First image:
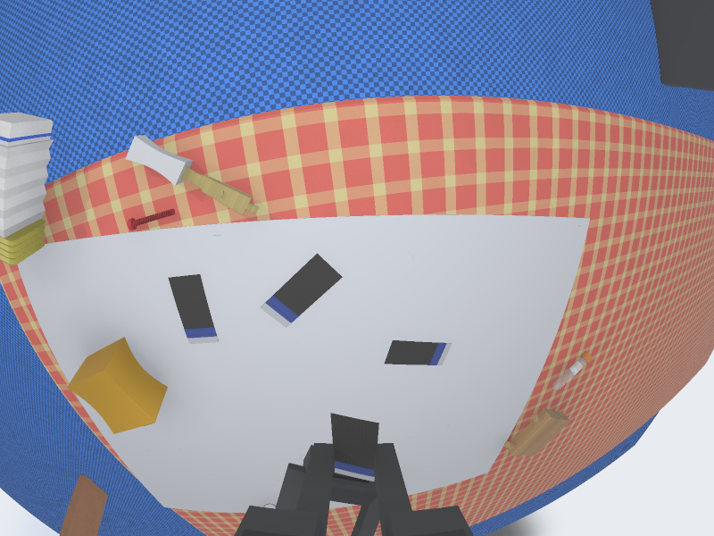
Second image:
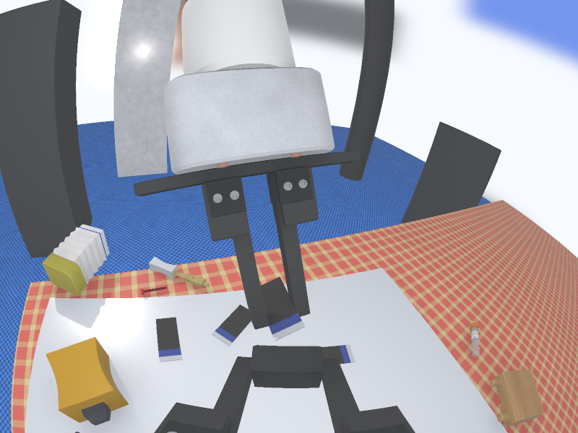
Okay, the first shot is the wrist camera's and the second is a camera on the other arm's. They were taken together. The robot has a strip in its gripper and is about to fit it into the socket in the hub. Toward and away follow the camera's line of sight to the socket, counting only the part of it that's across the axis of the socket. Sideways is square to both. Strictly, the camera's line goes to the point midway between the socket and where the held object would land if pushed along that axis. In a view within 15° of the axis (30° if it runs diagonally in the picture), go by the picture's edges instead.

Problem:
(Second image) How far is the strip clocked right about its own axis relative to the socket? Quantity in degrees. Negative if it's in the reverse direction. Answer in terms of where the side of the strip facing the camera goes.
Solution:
-18
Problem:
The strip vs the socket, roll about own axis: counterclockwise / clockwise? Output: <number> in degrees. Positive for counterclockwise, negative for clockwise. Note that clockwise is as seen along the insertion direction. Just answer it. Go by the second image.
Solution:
-18
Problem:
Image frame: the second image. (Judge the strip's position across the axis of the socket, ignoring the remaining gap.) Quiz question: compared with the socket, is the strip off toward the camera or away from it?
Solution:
Toward it
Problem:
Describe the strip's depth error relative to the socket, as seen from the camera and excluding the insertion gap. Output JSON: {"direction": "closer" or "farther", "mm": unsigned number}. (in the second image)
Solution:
{"direction": "closer", "mm": 3.9}
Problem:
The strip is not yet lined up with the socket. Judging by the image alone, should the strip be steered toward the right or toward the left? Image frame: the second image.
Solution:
Toward the right
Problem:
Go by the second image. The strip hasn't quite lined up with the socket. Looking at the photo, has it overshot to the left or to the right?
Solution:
It has overshot to the left.
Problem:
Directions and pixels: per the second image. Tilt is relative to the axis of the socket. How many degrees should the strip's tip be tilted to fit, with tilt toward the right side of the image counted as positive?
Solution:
-21°
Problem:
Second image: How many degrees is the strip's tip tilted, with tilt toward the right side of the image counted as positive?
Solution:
21°
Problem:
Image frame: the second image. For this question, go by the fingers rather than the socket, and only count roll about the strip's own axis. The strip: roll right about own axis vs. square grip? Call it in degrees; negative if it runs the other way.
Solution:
-16
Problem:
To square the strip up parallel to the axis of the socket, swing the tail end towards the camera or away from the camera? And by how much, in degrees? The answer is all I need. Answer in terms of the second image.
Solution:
Away, 1°
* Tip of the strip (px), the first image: (354, 476)
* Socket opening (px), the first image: (350, 478)
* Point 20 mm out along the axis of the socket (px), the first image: (366, 456)
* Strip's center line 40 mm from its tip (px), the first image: (354, 420)
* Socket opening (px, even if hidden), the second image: (291, 349)
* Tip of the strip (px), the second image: (289, 333)
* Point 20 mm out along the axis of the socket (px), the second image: (291, 320)
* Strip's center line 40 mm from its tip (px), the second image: (267, 283)
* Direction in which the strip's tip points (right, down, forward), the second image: [0.35, 0.49, -0.80]
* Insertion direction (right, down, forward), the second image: [-0.01, 0.51, -0.86]
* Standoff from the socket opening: 7.8 mm
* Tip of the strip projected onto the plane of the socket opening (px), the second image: (289, 346)
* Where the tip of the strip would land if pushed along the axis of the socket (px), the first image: (348, 484)
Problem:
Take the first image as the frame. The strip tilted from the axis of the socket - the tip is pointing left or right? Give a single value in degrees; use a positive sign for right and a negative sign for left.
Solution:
+18
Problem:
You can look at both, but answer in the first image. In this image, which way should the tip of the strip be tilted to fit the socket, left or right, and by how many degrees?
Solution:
Left, 18 degrees
